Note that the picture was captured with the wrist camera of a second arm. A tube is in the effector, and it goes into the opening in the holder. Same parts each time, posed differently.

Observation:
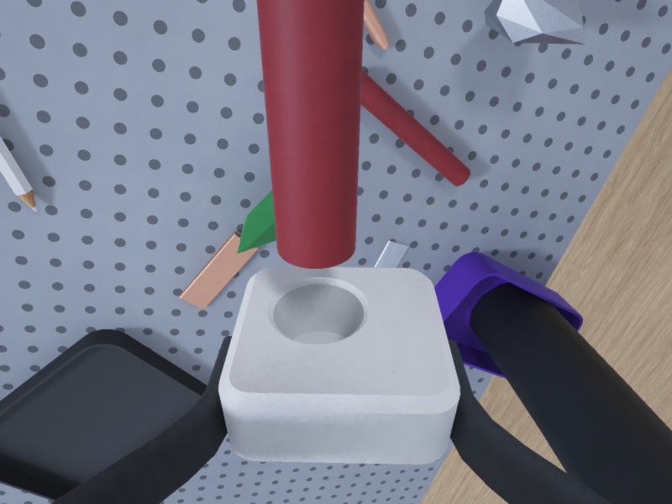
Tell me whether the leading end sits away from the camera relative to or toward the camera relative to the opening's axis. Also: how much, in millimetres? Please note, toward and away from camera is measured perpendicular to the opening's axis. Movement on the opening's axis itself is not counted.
away, 1.8 mm
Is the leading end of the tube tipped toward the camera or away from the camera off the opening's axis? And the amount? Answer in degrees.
0°
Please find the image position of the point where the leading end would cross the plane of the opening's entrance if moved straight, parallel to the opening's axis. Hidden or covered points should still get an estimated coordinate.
(317, 302)

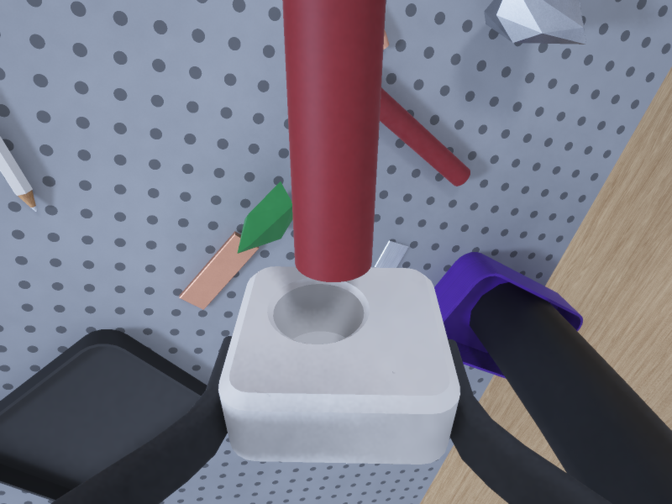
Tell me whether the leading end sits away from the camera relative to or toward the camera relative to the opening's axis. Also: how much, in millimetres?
away, 1.6 mm
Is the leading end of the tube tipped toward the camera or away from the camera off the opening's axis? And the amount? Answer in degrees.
toward, 4°
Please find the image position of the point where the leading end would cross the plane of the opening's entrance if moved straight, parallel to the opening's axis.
(333, 303)

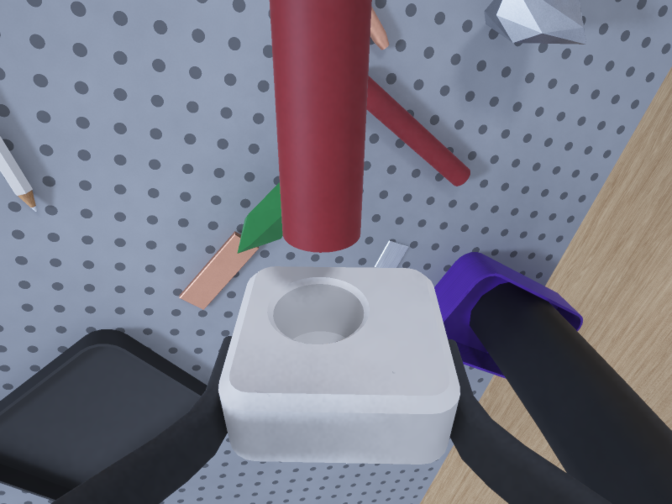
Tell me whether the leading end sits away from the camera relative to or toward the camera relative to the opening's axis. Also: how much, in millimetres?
away, 4.1 mm
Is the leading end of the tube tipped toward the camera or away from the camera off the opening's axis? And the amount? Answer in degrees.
toward, 2°
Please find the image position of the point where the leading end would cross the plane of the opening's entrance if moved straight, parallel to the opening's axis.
(322, 296)
